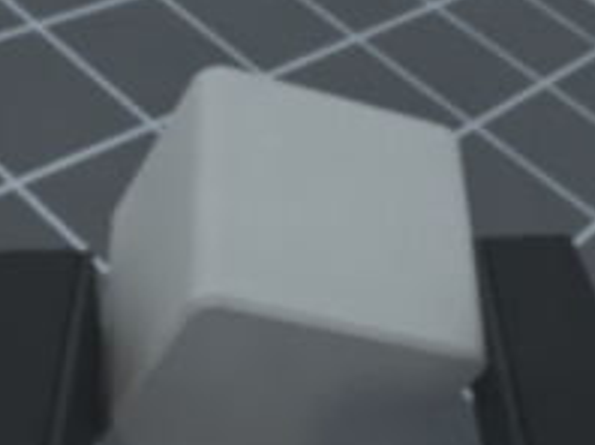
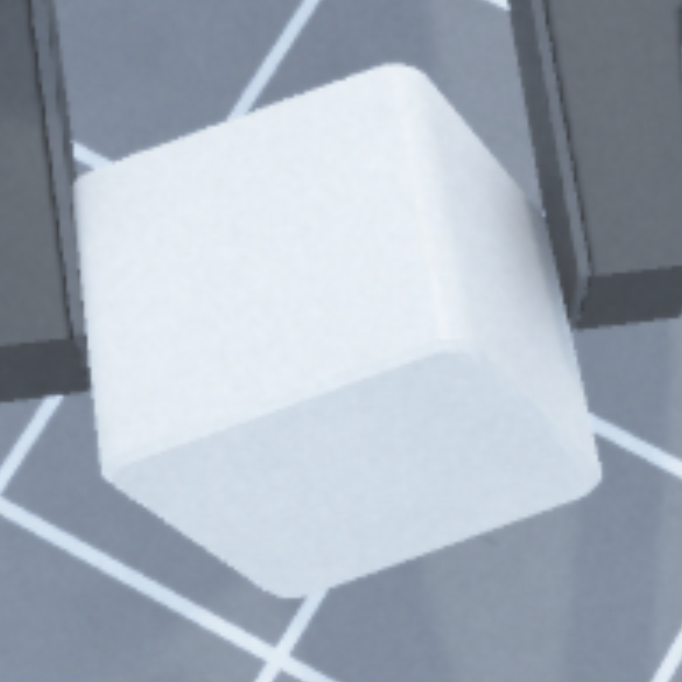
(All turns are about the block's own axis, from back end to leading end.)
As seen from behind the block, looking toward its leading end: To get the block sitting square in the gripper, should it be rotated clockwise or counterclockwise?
Counterclockwise

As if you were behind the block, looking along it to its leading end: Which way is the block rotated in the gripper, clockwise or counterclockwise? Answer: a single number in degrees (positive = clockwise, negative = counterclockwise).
24

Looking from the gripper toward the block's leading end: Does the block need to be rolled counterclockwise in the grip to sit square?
Yes

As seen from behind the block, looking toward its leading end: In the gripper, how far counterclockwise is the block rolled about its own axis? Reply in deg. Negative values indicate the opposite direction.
-24
